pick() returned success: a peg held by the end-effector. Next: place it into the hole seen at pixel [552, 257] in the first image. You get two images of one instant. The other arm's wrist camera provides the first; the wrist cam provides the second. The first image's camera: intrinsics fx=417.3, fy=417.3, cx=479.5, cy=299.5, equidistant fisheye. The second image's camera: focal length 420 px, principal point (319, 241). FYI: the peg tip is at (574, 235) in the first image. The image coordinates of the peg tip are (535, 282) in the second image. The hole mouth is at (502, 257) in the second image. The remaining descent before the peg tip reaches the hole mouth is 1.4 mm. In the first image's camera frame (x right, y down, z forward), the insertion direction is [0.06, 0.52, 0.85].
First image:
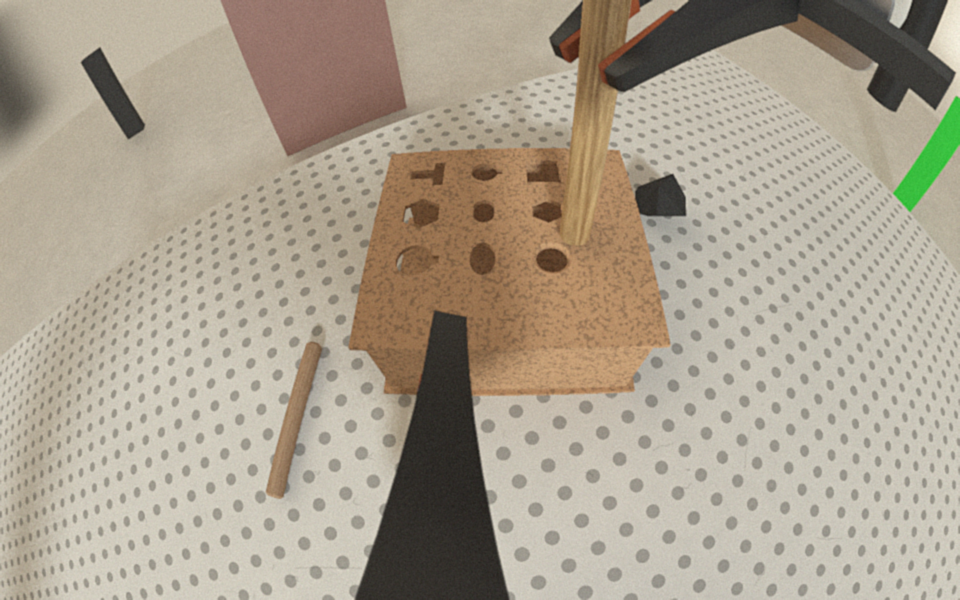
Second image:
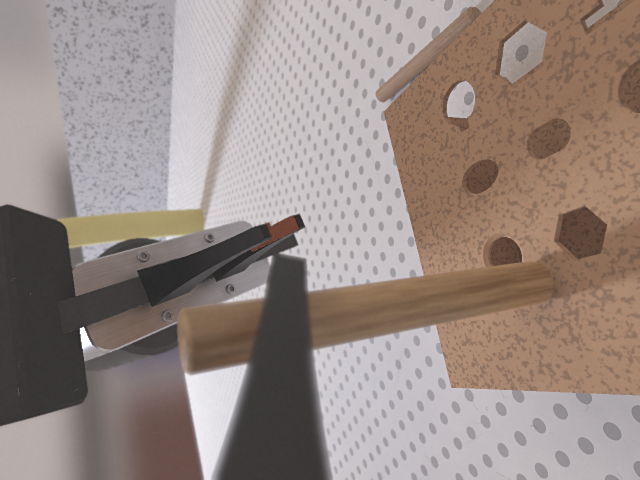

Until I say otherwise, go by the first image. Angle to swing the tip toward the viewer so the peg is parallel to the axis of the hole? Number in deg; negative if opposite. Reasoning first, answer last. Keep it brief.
If it were straight, the peg would be seen about 41° from end-on
It's seen about 41° from end-on
Its rear end leans 41 - 41 = 0°
So: 0
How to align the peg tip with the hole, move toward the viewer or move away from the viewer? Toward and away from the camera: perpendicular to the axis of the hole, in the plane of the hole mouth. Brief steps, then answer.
The first image: tip at (574, 235), hole at (552, 257)
The second image: tip at (535, 282), hole at (502, 257)
Let g be the gap along the axis, d the offset away from the first image's camera, and s the offset to the right in the first image
s ≈ 6.2 mm
In the first image it looks 8.5 mm out along the axis: 0.61 g + 0.79 d - 0.03 s = 8.5
In the second image it looks -6.3 mm out along the axis: 0.65 g - 0.76 d + 0.06 s = -6.3
Solving: g = 1.4 mm, d = 9.9 mm
So: toward
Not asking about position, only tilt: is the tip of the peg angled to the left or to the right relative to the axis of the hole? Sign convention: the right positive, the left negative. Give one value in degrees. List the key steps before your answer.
Tip at (574, 235)
50 mm back along its center line: (594, 107)
If it were straight, that would be at (595, 108)
The difference has a component of 0.7 px to the left
At about 3.98 px/mm, that's 0.7 / 3.98 = 0.2 mm
Its rear end leans asin(0.2 / 50) = 0° that way
So: 0
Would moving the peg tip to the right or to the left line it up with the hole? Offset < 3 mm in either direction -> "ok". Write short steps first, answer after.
Tip at (574, 235), hole at (552, 257)
Gap along the axis ≈ 1.4 mm
Pushed straight in, it lands at (574, 237)
Its miss has a component of 18.5 px to the right
Scale that way ≈ 3.0 px/mm
Offset = 18.5 / 3.0 = 6.2 mm
So: left
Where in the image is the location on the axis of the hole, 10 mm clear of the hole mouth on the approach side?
(554, 237)
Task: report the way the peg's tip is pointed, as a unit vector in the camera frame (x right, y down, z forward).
[0.06, 0.52, 0.85]
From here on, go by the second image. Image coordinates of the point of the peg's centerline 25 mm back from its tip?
(457, 295)
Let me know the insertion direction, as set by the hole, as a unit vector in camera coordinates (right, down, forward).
[0.89, -0.07, 0.44]
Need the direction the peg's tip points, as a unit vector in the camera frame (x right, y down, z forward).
[0.89, -0.07, 0.45]
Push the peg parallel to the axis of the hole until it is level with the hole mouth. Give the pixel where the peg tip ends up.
(539, 281)
